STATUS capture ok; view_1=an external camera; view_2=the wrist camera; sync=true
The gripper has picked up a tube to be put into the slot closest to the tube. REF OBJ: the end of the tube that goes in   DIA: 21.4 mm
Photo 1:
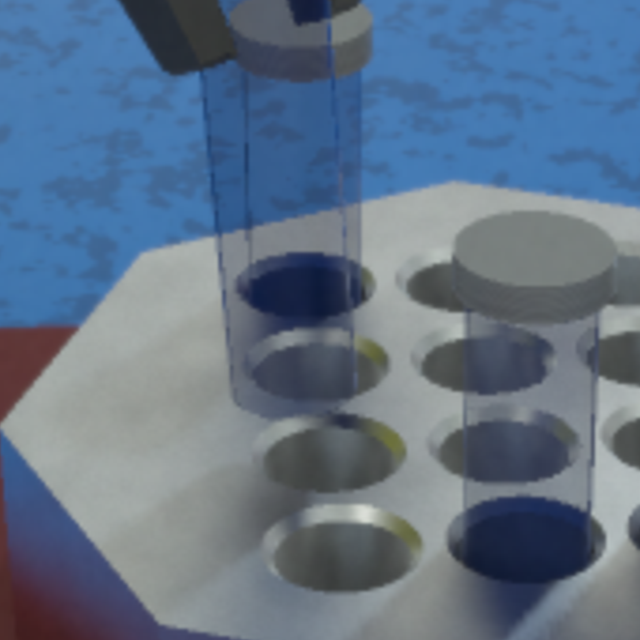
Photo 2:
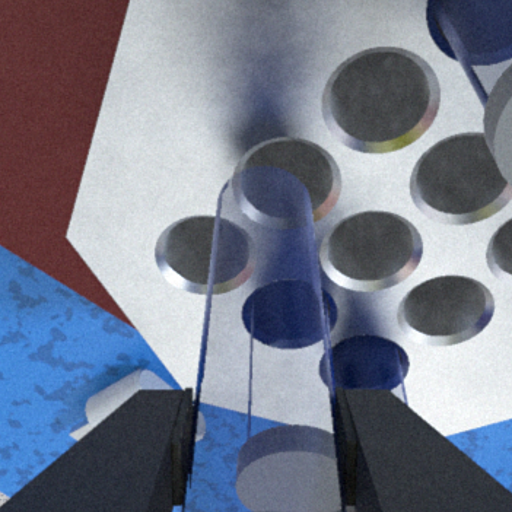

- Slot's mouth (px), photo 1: [328, 451]
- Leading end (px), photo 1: [295, 394]
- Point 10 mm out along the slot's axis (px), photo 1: [328, 401]
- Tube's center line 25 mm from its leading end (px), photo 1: [283, 259]
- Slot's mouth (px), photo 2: [286, 185]
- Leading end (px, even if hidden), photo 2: [264, 206]
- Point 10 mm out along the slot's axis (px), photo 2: [287, 208]
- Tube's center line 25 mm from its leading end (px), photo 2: [264, 268]
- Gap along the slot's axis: 12.7 mm
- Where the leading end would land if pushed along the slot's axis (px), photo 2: [264, 176]
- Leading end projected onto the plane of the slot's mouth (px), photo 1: [296, 458]
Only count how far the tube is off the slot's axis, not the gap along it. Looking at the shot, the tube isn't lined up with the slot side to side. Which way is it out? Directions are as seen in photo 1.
Left
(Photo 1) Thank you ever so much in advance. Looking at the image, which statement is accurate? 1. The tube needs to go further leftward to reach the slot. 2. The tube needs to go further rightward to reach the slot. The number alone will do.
2
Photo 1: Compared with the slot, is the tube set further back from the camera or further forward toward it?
Further forward
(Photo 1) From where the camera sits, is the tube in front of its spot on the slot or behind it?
in front
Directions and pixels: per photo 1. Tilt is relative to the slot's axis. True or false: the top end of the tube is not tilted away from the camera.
False
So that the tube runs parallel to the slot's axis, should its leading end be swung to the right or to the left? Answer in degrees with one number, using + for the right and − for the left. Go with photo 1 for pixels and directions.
-3.5
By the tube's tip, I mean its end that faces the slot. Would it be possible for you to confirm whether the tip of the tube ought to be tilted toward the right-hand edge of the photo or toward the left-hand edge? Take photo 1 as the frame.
It ought to be tilted toward the left-hand edge.
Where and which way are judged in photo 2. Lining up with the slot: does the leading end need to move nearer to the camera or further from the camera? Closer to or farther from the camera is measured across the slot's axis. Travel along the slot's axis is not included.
Further
